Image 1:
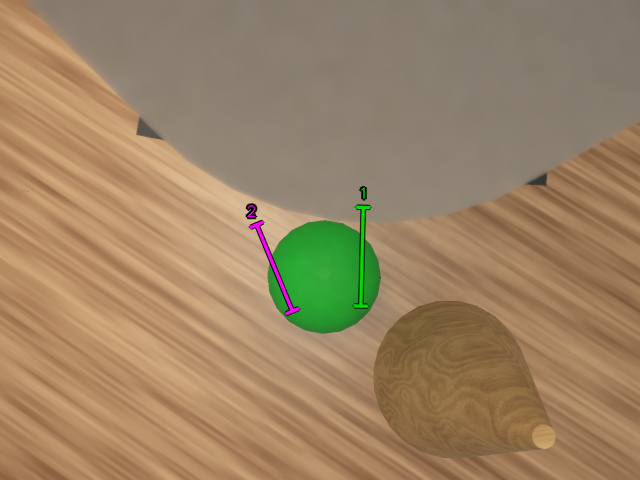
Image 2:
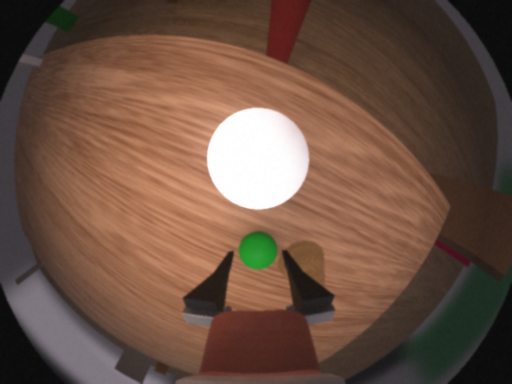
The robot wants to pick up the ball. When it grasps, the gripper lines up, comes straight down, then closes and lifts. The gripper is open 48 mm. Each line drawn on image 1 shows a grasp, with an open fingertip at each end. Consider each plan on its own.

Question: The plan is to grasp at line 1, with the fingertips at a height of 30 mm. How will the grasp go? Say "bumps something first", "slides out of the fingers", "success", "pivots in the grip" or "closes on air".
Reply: bumps something first

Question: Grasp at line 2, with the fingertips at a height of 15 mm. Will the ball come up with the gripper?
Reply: No

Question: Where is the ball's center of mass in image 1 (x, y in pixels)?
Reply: [324, 276]
